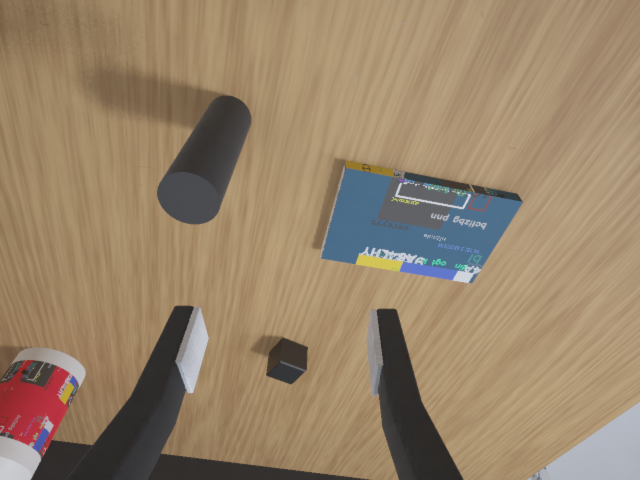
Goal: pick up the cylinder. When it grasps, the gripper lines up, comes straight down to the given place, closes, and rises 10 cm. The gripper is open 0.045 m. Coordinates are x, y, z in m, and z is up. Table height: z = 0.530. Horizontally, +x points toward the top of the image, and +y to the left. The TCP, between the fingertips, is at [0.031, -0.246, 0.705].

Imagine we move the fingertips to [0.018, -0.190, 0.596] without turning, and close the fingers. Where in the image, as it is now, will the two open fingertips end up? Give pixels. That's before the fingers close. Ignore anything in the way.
[150, 168] and [239, 169]

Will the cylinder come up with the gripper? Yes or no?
Yes

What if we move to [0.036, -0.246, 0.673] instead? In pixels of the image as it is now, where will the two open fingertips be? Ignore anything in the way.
[225, 235] and [361, 236]
